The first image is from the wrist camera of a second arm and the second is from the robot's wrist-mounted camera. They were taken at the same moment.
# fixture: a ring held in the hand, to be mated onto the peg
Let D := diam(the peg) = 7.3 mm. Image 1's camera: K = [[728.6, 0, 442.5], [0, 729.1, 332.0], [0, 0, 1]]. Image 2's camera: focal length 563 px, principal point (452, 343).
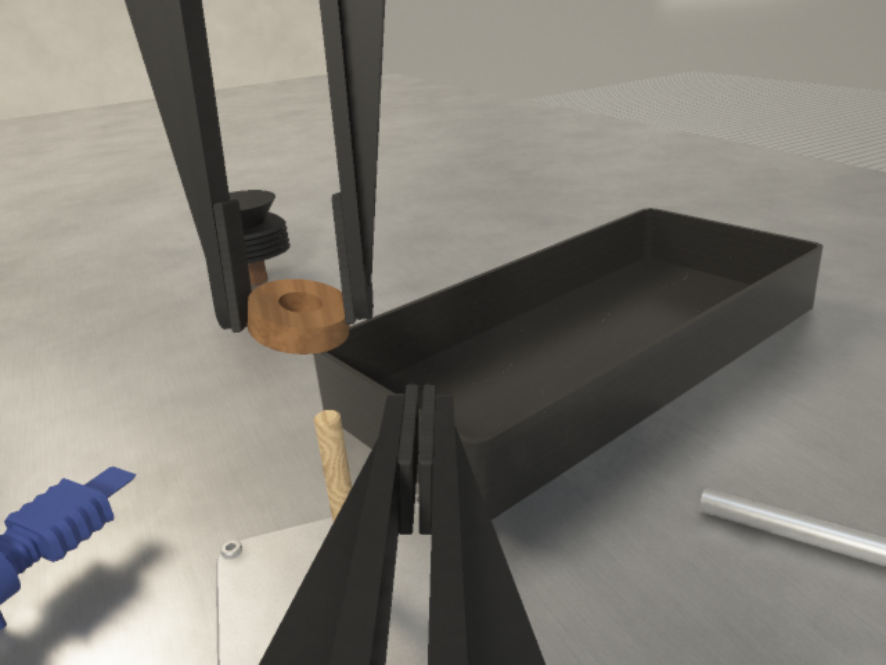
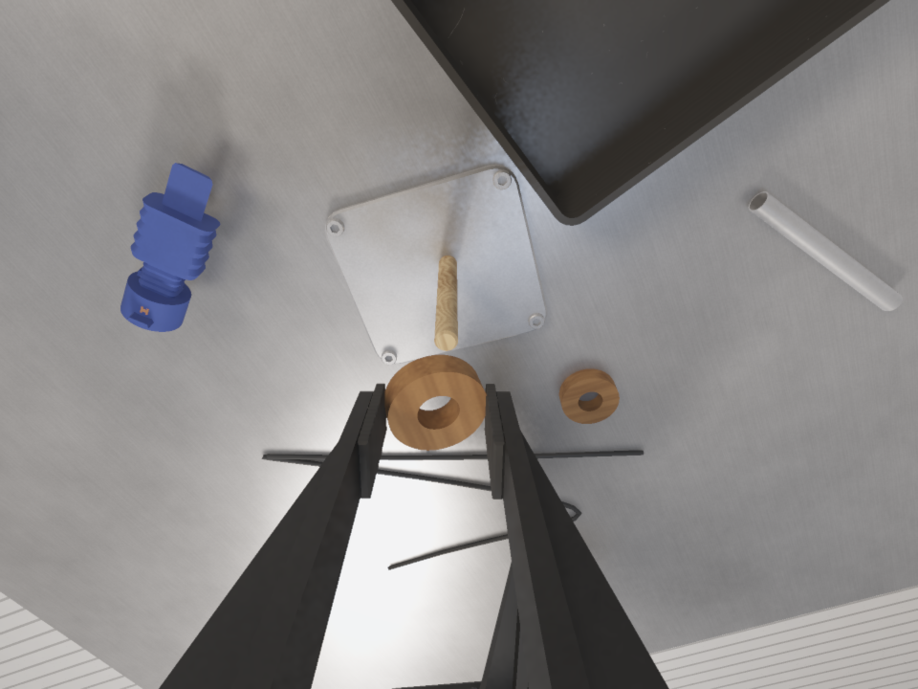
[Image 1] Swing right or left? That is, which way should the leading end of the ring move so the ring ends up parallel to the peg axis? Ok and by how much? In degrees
right, 12°

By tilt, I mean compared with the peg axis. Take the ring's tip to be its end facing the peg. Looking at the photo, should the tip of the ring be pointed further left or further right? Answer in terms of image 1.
It should be pointed further right.

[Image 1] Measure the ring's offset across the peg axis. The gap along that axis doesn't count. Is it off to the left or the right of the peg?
left

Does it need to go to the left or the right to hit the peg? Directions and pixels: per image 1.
right

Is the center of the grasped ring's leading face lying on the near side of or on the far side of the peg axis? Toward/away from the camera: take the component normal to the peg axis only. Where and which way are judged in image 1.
far side

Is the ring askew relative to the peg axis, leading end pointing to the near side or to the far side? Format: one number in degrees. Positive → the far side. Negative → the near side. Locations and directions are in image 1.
6

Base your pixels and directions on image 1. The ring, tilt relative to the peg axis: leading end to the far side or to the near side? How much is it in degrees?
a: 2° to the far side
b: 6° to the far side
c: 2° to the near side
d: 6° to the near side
b
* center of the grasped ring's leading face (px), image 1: (298, 328)
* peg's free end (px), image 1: (326, 415)
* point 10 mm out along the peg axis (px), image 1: (321, 384)
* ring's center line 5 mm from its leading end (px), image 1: (300, 311)
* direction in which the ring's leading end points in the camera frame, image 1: [-0.16, 0.86, 0.49]
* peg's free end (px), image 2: (446, 342)
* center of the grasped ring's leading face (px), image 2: (432, 394)
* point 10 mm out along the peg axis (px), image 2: (445, 360)
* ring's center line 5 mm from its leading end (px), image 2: (436, 406)
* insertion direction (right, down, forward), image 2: [0.00, -0.52, 0.85]
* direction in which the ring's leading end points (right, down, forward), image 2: [-0.23, -0.56, 0.80]
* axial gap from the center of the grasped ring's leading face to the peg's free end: 27 mm
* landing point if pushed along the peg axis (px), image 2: (435, 341)
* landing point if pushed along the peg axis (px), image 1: (315, 415)

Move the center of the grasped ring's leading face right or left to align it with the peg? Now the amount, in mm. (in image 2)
right, 3 mm

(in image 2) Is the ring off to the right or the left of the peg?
It's off to the left.
